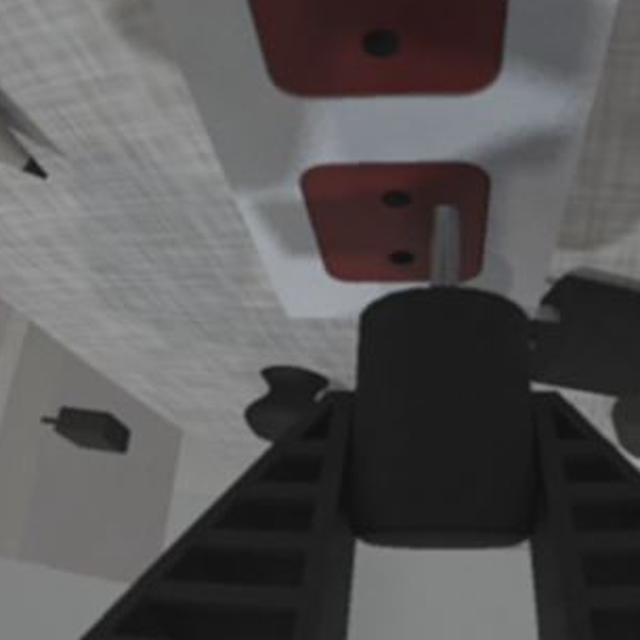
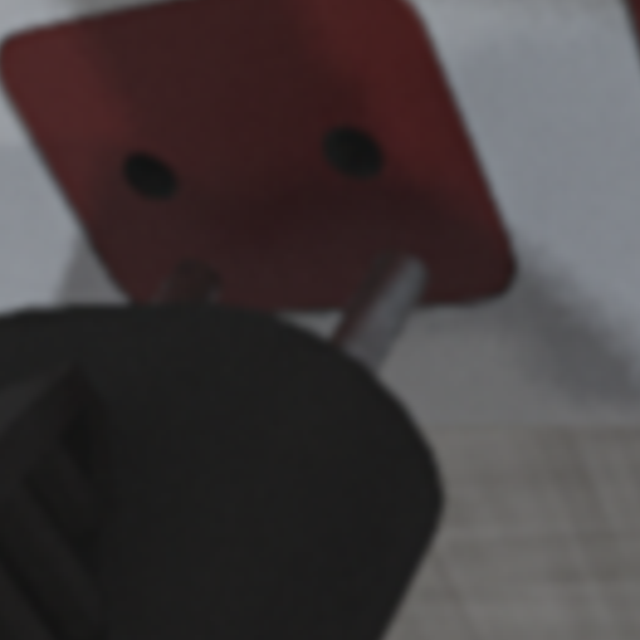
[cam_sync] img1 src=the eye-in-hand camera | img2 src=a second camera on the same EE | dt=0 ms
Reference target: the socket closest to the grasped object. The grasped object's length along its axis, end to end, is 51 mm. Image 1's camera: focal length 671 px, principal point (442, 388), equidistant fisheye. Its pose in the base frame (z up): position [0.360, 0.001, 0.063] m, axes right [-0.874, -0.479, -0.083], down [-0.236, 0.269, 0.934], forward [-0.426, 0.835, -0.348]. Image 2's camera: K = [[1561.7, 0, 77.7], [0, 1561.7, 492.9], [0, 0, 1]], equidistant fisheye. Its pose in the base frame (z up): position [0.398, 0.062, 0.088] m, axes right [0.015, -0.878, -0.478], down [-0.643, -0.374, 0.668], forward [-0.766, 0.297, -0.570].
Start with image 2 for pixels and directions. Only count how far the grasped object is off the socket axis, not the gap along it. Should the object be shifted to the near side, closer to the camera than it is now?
Yes
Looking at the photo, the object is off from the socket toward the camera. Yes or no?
No
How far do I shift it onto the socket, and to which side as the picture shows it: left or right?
7.7 mm to the left
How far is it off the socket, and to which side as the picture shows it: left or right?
7.7 mm to the right
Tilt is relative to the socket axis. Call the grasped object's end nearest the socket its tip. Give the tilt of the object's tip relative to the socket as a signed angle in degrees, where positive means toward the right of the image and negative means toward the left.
+3°
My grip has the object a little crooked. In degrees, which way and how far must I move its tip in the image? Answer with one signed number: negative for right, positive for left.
3°
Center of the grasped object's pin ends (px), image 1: (444, 239)
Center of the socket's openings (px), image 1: (399, 230)
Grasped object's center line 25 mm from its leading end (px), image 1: (443, 375)
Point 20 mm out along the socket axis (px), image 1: (395, 330)
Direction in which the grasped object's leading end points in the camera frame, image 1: [0.01, -0.96, 0.30]
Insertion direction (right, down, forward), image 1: [0.00, -0.94, 0.35]
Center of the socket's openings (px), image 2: (247, 164)
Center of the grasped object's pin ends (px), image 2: (298, 271)
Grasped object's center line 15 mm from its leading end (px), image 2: (214, 402)
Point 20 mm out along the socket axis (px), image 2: (140, 334)
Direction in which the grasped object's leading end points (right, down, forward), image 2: [0.49, -0.72, 0.49]
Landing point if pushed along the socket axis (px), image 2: (314, 242)
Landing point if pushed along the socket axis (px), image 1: (444, 221)
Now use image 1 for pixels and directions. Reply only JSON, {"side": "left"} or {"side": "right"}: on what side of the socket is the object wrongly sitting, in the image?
{"side": "right"}
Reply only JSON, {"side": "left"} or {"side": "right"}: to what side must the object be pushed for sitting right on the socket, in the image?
{"side": "left"}
